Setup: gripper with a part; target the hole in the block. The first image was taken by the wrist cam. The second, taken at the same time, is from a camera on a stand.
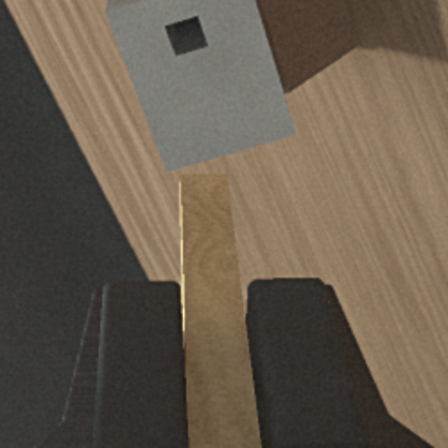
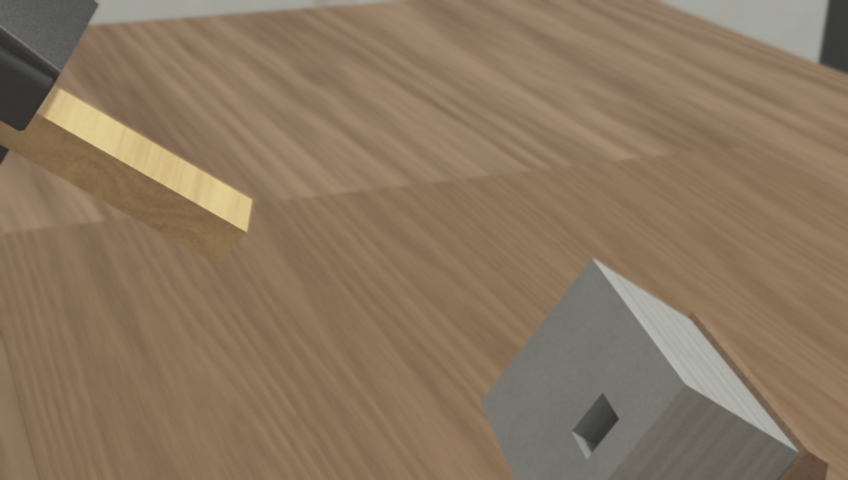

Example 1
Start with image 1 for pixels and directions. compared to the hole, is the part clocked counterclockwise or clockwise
clockwise

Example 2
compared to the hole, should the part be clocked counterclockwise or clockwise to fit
counterclockwise

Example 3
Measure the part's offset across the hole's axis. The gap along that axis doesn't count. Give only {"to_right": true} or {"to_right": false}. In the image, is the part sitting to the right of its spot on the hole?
{"to_right": true}

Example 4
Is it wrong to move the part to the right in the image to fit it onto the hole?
Yes
